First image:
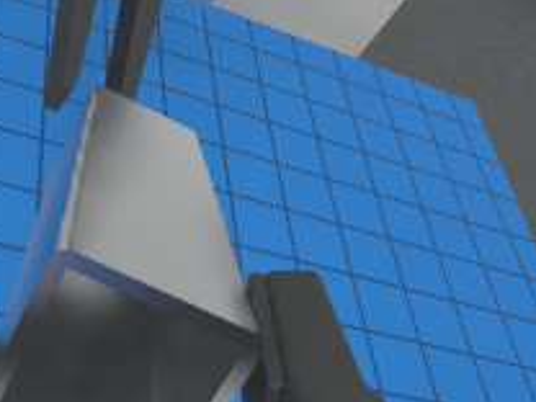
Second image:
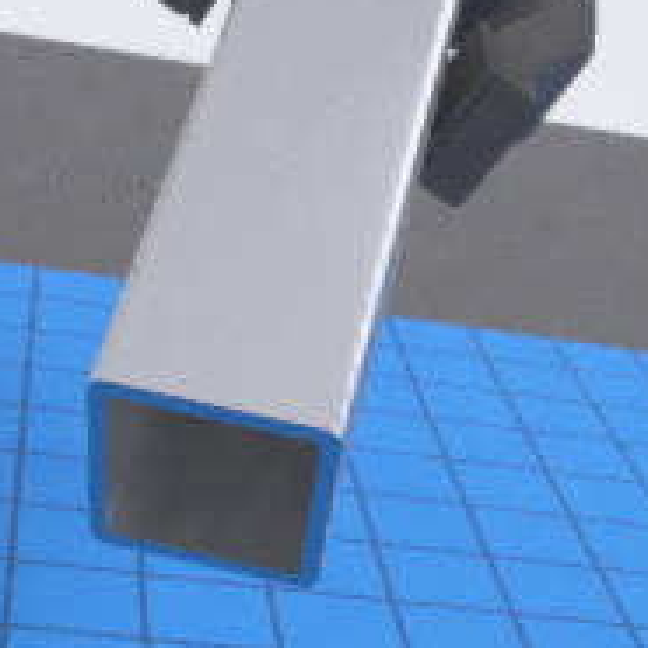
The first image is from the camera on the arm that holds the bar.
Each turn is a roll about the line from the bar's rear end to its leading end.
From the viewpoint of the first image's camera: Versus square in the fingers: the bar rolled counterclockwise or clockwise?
Clockwise
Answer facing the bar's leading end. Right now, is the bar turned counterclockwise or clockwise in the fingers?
Counterclockwise
